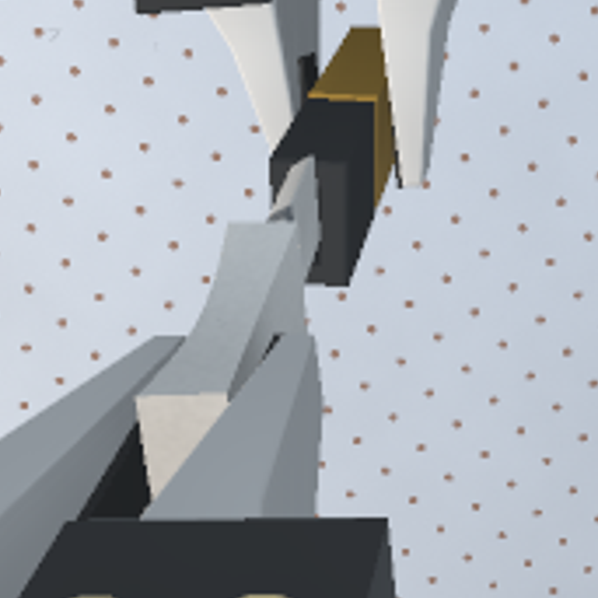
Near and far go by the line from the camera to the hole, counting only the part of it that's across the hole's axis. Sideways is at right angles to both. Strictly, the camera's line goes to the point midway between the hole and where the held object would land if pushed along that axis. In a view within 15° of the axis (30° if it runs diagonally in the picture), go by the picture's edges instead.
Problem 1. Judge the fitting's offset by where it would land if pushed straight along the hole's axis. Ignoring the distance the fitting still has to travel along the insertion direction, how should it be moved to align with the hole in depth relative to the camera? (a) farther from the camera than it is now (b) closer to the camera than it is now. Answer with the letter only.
a

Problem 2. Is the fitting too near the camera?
Yes

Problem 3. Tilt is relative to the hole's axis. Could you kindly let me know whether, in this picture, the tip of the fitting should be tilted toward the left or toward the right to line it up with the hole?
The tip should be tilted toward the right.

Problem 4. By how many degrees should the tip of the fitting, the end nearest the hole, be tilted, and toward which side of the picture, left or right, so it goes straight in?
3° to the right
